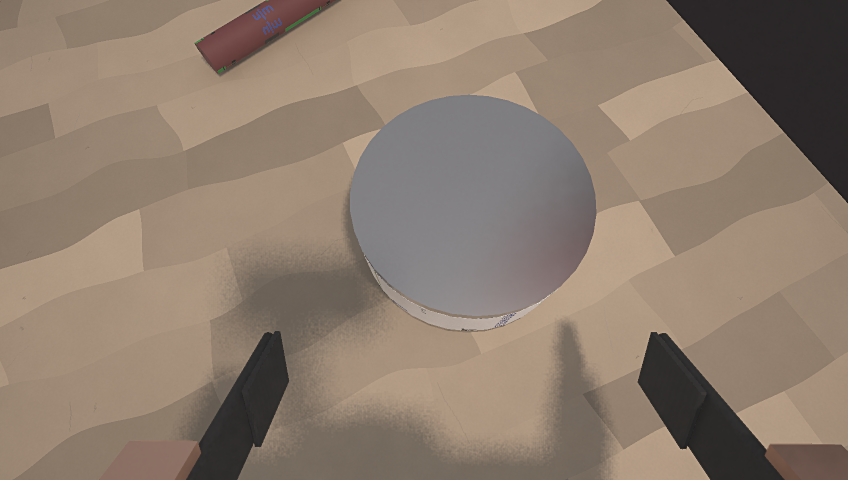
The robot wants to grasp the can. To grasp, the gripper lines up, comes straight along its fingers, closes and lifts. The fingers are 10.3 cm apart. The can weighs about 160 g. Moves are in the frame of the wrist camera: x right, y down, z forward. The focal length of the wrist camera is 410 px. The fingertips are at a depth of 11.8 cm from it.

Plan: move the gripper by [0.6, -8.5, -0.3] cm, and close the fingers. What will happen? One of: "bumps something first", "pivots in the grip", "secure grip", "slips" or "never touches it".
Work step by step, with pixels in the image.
Open fingertips: [301, 60] and [667, 58]
Their height above the table: 7.2 cm
Way in: clear.
Between the pads: nothing. They close 4.4 cm to the side of it.
Answer: never touches it

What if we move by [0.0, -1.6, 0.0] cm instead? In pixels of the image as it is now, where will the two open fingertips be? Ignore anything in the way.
[285, 300] and [643, 300]
